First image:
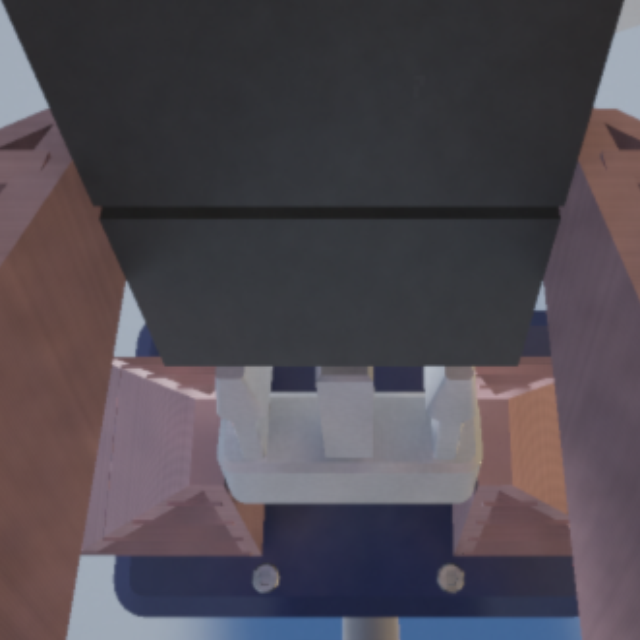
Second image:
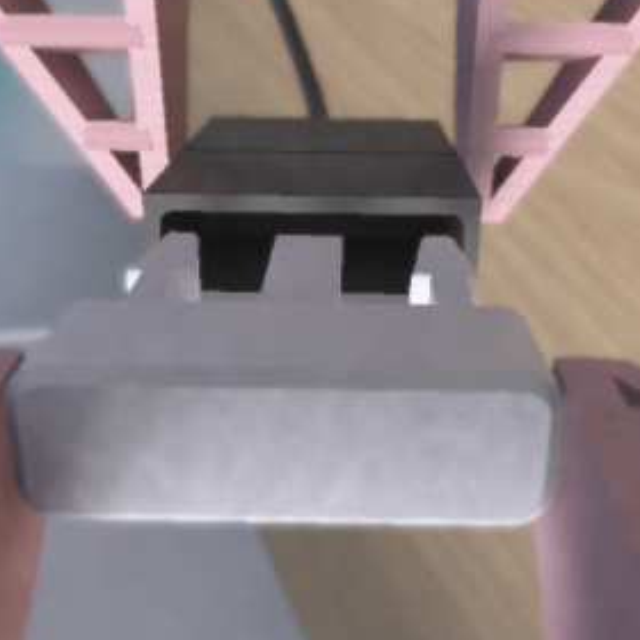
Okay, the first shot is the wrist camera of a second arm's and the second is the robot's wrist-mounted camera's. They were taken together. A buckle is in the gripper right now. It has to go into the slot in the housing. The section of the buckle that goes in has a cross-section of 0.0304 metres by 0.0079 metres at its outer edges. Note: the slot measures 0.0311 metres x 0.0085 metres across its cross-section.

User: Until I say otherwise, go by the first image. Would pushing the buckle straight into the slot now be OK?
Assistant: Yes. It's lined up and straight, so slide it straight in.
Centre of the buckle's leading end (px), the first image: (345, 345)
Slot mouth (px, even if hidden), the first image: (343, 313)
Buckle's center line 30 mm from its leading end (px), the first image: (351, 447)
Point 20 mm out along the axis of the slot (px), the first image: (348, 396)
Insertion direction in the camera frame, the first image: [0.00, -0.62, -0.78]
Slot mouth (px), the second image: (312, 253)
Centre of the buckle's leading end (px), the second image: (309, 274)
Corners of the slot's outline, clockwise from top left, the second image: (158, 210), (465, 214), (460, 295), (163, 291)
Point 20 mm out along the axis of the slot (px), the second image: (303, 317)
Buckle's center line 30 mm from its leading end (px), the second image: (291, 403)
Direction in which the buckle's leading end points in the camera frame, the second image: [0.01, -0.42, 0.91]
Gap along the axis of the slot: 0.7 cm
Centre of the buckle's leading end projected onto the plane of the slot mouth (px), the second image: (312, 254)
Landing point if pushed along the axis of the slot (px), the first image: (343, 312)
